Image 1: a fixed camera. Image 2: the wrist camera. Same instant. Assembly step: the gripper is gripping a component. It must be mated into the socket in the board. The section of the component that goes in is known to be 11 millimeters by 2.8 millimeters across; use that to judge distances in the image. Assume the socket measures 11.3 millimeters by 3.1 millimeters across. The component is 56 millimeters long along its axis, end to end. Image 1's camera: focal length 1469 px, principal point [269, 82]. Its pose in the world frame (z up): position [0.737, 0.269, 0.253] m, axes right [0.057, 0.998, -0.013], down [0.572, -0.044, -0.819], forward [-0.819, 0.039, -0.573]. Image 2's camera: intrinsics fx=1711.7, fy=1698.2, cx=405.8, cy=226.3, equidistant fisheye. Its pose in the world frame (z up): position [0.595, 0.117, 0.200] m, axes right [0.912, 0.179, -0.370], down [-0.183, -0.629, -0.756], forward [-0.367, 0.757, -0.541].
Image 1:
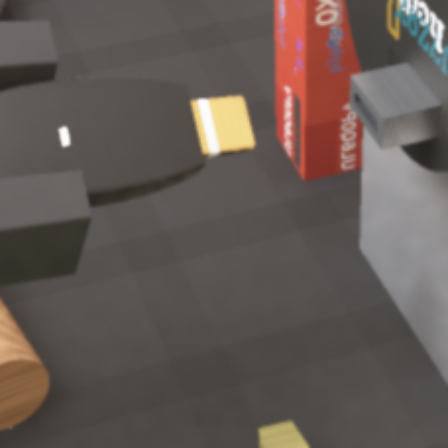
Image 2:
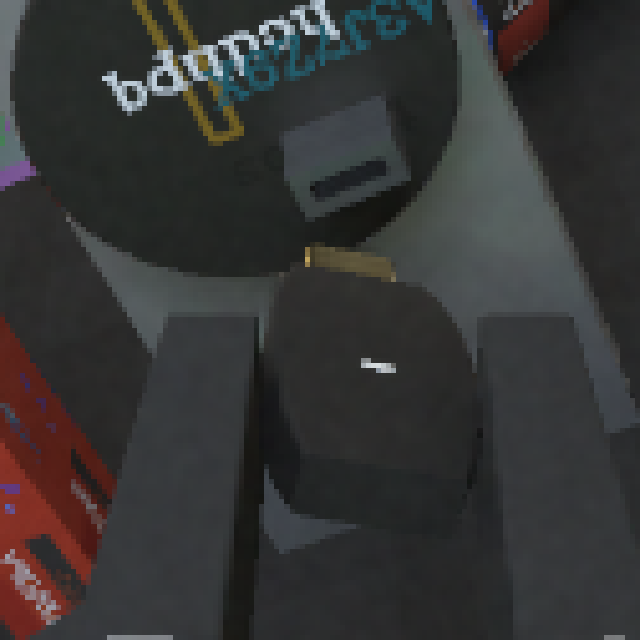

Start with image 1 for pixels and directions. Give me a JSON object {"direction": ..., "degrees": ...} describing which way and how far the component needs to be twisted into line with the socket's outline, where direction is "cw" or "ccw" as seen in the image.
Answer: {"direction": "ccw", "degrees": 37}
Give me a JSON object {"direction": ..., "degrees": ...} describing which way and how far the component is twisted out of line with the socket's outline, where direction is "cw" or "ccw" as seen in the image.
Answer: {"direction": "cw", "degrees": 37}
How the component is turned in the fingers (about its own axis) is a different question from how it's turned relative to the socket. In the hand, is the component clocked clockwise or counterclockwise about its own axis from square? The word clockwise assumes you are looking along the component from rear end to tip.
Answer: clockwise
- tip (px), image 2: [349, 260]
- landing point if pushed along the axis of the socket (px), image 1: [365, 95]
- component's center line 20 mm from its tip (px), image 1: [149, 135]
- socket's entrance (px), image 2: [349, 179]
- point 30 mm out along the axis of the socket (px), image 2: [367, 304]
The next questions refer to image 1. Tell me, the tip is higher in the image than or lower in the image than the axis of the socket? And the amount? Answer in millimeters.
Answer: 3.2 mm higher
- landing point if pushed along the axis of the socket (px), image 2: [335, 159]
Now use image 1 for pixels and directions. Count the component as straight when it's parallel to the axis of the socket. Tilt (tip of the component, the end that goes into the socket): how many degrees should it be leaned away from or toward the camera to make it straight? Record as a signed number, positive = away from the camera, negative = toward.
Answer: -8°
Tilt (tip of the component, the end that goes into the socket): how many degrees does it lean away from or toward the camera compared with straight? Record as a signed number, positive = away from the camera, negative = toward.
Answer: 8°
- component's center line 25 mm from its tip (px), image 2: [360, 352]
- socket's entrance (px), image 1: [365, 112]
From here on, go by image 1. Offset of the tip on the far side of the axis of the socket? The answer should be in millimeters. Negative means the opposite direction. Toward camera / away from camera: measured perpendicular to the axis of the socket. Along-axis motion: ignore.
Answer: -2.0
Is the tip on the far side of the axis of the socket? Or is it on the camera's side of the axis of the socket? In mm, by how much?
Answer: 2.0 mm to the camera's side
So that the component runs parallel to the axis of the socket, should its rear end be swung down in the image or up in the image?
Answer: down
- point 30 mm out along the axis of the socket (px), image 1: [223, 146]
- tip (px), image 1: [246, 123]
